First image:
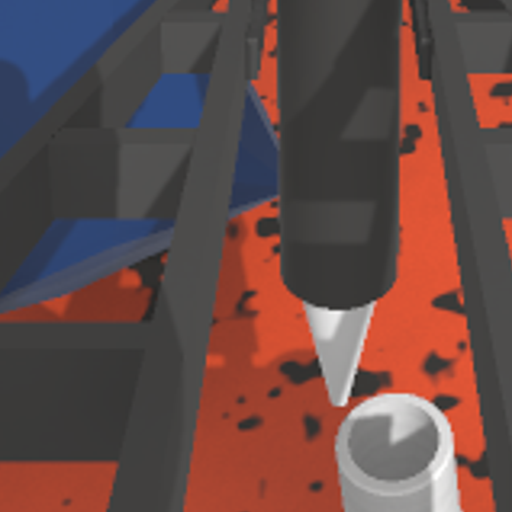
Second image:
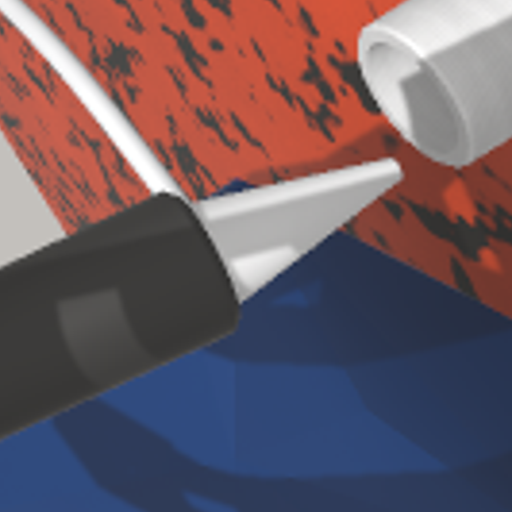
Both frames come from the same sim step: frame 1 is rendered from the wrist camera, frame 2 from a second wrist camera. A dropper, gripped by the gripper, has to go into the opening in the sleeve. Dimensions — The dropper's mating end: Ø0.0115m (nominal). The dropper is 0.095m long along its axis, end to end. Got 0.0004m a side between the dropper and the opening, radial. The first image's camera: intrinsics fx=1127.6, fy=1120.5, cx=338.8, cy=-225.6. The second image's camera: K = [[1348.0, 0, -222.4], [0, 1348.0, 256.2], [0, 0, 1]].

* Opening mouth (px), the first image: (393, 439)
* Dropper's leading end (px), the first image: (339, 400)
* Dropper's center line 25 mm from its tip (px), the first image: (339, 243)
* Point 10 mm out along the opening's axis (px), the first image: (386, 382)
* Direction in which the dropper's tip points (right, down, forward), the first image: [0.00, 0.97, 0.23]
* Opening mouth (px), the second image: (411, 98)
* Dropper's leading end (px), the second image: (395, 168)
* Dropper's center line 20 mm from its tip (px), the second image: (207, 256)
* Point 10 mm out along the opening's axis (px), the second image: (319, 156)
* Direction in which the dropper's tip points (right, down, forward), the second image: [0.89, -0.43, -0.10]
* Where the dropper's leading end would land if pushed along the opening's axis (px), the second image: (417, 154)
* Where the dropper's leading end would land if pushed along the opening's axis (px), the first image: (341, 413)
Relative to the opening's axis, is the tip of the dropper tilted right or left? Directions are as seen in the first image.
Left
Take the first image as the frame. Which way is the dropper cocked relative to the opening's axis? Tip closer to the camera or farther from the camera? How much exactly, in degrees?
4.0° closer
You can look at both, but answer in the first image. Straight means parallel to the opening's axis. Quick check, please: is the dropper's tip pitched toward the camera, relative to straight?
Yes
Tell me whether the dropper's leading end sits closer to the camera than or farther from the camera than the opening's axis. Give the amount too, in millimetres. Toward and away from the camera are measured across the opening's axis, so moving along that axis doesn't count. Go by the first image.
5.4 mm farther
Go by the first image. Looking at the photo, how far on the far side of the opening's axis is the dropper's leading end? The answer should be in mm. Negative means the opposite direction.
5.4
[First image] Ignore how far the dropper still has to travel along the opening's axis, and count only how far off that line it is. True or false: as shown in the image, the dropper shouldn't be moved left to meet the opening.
True
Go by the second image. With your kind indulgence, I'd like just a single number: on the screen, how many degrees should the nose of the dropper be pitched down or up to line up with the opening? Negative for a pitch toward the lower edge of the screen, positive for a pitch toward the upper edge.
+7.5°
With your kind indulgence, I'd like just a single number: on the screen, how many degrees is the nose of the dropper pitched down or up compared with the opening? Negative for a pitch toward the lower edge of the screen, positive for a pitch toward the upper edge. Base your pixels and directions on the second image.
-7.5°
